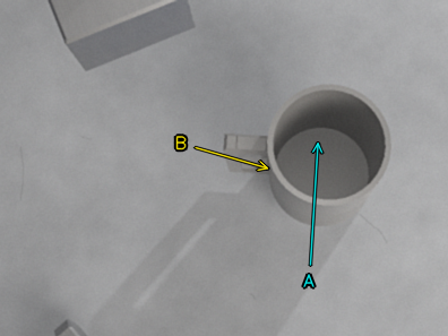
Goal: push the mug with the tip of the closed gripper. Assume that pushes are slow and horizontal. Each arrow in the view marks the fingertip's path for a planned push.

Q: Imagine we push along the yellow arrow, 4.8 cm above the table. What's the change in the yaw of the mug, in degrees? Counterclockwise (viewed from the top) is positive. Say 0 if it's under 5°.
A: 19
